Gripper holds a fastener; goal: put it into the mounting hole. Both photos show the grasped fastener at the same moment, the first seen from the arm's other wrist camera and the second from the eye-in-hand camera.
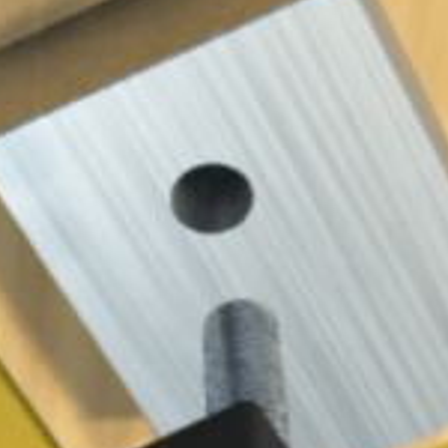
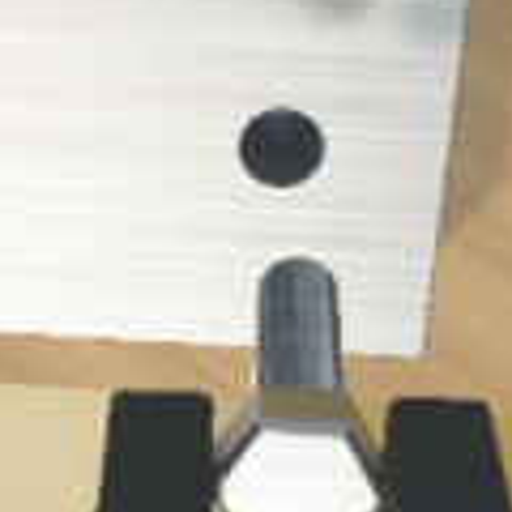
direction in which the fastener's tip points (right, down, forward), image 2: [0.02, -0.40, 0.92]

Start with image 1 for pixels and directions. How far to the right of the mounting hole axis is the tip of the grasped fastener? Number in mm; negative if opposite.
2.0

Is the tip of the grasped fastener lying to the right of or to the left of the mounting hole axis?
right
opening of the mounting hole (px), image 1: (212, 198)

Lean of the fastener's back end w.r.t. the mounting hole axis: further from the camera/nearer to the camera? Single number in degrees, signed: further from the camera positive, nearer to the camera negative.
2.2

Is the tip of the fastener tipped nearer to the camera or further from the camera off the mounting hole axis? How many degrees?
nearer, 2.2°
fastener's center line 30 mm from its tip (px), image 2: (297, 459)
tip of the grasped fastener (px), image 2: (297, 291)
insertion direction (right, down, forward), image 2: [-0.01, -0.42, 0.91]

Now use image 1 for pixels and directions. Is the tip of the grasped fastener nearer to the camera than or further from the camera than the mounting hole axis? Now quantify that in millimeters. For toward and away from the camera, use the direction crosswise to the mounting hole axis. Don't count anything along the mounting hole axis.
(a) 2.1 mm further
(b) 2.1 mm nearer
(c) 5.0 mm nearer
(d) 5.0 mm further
b

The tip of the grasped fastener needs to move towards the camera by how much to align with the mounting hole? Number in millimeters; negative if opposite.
-2.1
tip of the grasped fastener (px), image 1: (241, 327)
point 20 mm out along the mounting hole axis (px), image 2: (286, 229)

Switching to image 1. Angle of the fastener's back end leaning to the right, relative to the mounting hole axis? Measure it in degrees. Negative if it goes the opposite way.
-0.4
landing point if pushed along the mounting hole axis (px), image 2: (290, 170)
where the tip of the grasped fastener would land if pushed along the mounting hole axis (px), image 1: (228, 182)
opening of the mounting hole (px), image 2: (281, 148)
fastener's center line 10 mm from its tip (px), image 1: (246, 393)
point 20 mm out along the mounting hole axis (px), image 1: (219, 300)
